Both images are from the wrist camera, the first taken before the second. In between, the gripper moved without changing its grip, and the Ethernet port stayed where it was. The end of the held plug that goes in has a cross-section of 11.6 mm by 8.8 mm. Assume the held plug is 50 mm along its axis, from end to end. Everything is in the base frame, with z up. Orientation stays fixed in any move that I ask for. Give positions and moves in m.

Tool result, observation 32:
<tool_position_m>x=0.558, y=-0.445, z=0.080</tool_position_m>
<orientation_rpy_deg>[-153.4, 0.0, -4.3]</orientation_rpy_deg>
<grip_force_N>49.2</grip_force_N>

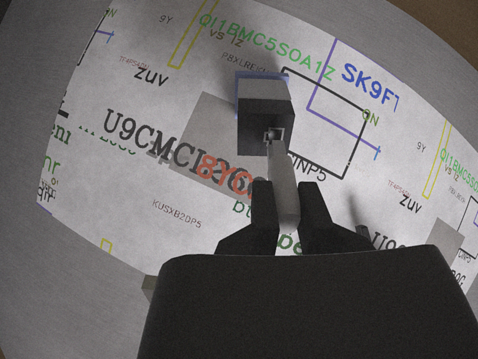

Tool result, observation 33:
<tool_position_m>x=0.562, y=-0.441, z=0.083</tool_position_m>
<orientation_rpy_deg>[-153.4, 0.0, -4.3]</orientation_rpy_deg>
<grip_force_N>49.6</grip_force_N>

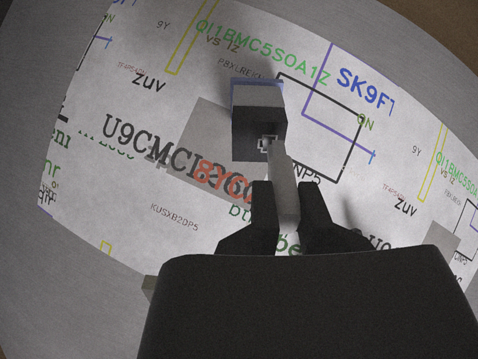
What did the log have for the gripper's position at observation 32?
x=0.558, y=-0.445, z=0.080
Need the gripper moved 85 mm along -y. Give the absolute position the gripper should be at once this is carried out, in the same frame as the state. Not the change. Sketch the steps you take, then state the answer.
Now at x=0.562, y=-0.441, z=0.083
Move by x=0.000, y=-0.085, z=0.000
x: 0.562 + 0.000 = 0.562
y: -0.441 - 0.085 = -0.526
z: 0.083 + 0.000 = 0.083
So: x=0.562, y=-0.526, z=0.083
